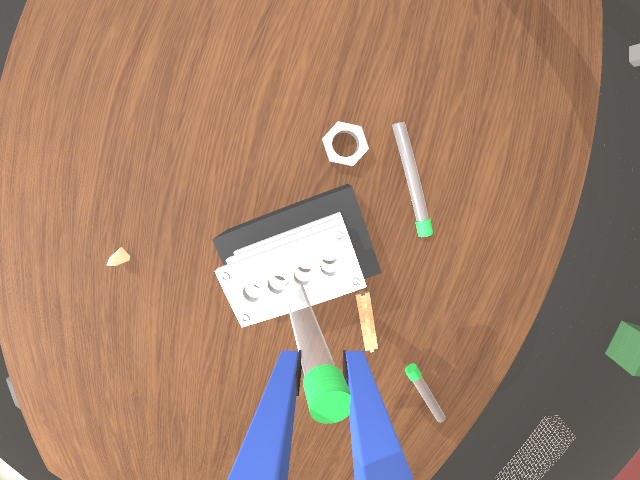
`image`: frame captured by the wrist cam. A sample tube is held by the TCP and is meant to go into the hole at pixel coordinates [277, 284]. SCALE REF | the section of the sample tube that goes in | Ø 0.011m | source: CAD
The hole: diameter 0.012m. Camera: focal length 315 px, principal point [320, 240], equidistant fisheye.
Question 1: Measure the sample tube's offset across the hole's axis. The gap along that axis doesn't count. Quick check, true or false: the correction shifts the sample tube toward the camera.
False
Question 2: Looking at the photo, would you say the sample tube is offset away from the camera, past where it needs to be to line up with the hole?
No
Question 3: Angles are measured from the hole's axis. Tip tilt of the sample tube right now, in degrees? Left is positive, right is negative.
+11°
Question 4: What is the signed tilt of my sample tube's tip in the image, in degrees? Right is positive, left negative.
-11°
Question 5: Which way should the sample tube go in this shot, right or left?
It should go left.
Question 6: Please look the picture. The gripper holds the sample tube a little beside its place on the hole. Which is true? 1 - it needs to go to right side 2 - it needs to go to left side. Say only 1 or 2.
2
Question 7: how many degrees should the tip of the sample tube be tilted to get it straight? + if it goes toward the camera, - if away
+4°
